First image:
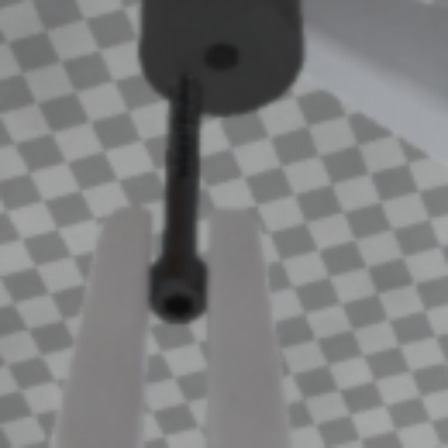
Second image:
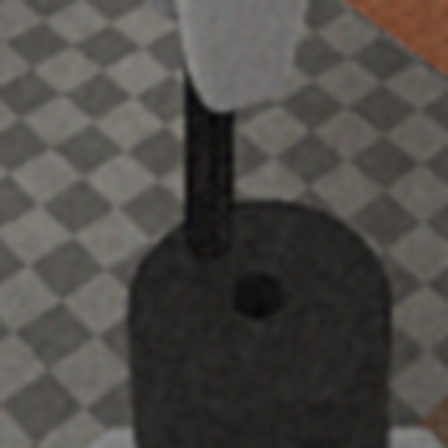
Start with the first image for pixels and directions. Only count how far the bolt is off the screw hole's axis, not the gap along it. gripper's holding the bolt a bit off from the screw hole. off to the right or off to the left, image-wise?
to the left

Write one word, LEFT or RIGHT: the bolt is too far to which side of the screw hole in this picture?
LEFT

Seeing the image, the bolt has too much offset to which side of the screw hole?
The left

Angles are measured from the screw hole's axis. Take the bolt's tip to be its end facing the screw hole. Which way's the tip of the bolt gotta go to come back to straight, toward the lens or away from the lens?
Toward

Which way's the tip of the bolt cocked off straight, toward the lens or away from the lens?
Away

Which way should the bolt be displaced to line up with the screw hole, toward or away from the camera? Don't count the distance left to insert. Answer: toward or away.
toward

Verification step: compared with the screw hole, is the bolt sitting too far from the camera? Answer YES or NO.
YES
